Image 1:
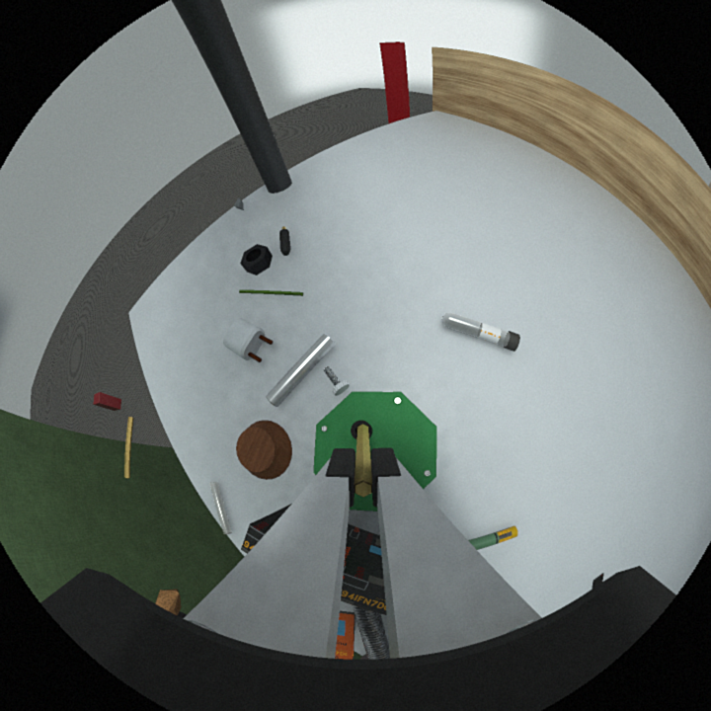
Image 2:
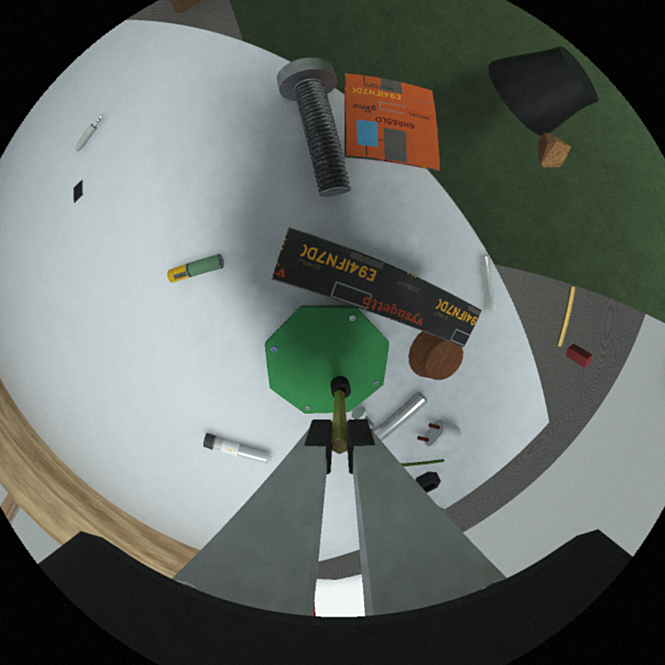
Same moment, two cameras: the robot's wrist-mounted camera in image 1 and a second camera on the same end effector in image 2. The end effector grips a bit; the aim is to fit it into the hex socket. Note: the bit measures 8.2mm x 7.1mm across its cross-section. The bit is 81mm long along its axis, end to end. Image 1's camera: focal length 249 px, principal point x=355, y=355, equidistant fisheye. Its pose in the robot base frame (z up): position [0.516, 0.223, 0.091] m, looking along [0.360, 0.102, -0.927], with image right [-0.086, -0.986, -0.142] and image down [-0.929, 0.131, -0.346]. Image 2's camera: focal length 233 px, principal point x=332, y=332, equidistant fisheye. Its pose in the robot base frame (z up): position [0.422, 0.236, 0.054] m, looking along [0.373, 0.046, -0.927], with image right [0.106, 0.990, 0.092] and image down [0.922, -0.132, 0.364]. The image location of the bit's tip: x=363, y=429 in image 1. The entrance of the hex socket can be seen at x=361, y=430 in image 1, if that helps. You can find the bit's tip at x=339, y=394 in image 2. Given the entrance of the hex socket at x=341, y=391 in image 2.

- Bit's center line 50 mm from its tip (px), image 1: x=363, y=458
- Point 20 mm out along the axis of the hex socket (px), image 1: x=357, y=428
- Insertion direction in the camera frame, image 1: [0.14, 0.35, 0.93]
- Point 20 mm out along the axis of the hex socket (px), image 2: x=344, y=408
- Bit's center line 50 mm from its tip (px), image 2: x=339, y=419
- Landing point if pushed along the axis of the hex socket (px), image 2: x=339, y=392
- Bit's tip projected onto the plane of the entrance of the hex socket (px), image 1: x=363, y=429
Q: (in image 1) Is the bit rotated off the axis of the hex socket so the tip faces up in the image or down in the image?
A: Up
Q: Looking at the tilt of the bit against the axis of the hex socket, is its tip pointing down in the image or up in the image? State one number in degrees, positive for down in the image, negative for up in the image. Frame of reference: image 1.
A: -21
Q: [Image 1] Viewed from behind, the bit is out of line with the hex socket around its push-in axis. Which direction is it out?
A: Clockwise
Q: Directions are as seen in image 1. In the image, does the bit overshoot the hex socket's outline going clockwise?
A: Yes.
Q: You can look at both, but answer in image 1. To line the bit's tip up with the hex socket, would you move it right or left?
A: Left
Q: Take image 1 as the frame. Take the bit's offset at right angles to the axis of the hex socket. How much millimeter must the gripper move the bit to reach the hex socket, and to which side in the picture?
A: 2 mm to the left
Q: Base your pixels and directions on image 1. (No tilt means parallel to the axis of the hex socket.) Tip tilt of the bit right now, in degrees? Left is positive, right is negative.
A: +6°
